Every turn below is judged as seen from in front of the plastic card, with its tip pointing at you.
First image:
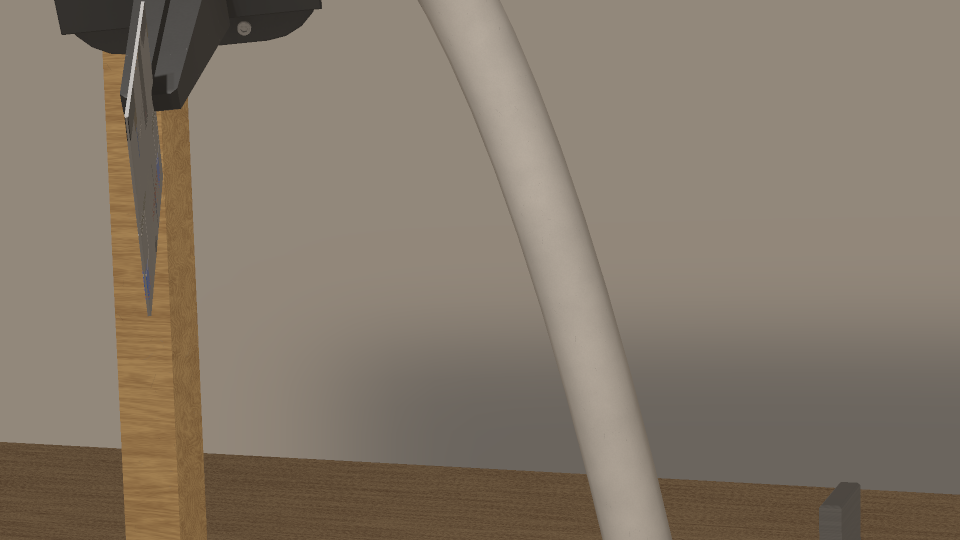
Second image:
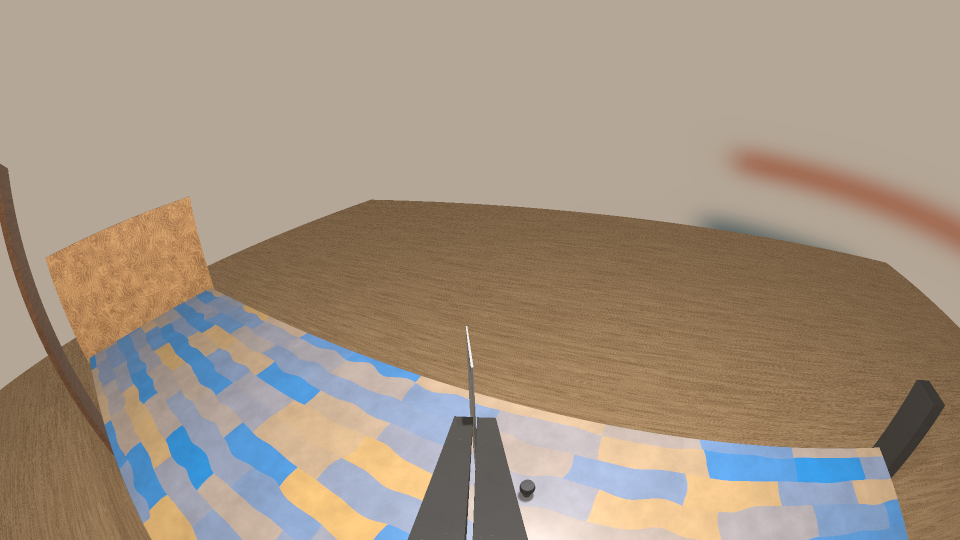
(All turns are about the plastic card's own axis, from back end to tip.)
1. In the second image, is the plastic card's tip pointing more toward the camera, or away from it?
Away
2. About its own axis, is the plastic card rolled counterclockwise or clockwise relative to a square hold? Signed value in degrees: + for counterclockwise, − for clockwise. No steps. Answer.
-4.4
